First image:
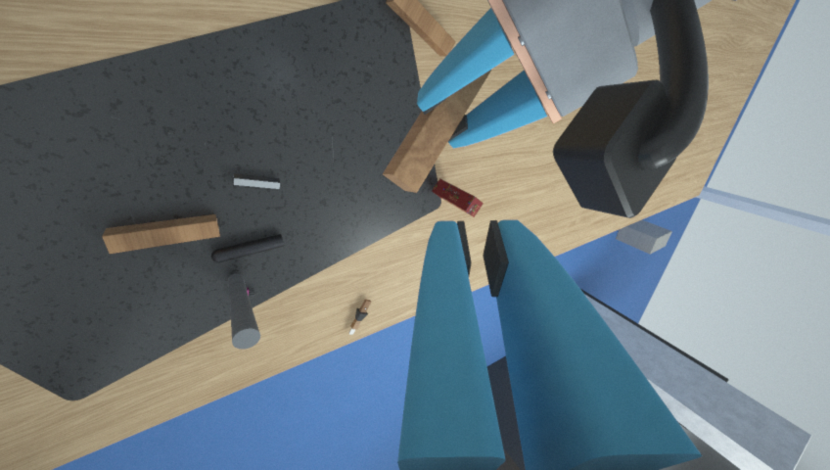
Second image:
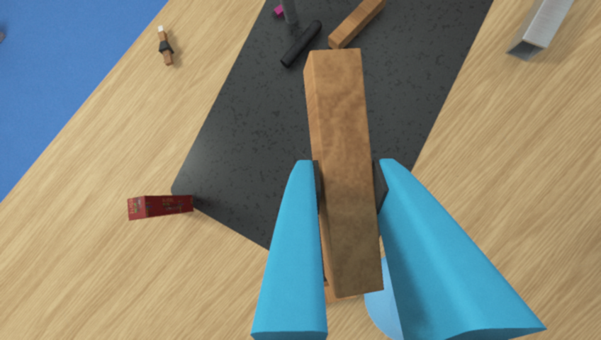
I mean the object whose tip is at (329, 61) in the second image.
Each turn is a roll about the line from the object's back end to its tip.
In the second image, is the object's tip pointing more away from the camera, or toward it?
away
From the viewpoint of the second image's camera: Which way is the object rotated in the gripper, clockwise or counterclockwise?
clockwise
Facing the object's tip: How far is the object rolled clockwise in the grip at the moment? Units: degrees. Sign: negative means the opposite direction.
-7
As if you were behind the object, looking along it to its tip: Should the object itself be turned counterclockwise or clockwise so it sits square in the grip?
counterclockwise
